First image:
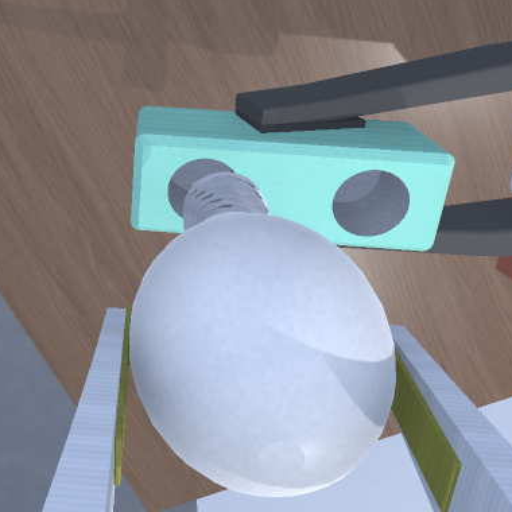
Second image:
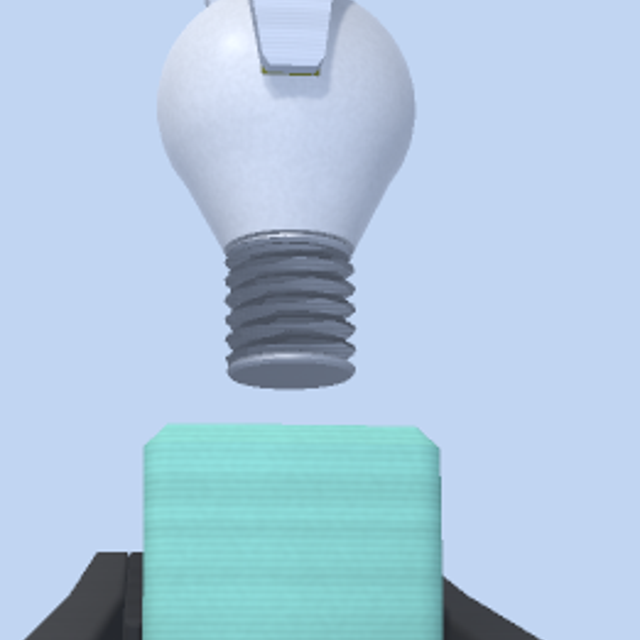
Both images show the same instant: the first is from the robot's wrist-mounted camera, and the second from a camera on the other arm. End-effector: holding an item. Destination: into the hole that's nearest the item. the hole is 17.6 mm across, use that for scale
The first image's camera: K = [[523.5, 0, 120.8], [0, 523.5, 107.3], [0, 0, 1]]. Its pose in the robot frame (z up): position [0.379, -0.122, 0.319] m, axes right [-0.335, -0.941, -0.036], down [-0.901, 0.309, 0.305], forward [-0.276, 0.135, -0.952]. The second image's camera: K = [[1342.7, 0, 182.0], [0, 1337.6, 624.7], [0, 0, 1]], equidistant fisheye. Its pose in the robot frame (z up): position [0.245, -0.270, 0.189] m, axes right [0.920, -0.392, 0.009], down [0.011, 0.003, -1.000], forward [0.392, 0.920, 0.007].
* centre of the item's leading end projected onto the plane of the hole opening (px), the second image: (292,504)
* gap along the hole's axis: 17 mm
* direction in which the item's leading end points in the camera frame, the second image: [0.00, 1.00, -0.04]
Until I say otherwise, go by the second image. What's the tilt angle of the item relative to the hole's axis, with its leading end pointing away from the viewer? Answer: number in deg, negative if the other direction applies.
0
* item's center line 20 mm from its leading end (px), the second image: (288,229)
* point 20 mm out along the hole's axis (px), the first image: (212,237)
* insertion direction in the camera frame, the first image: [0.07, -0.31, 0.95]
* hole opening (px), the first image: (204,192)
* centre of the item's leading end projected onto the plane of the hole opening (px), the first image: (215,172)
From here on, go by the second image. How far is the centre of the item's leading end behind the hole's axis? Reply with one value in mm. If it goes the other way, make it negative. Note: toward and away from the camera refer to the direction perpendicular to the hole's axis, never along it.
-2
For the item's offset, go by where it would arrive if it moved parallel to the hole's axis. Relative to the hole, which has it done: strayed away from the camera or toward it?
toward
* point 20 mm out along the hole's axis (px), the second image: (247,353)
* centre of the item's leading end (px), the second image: (291,376)
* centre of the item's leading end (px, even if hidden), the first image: (223,206)
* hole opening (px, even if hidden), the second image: (248,506)
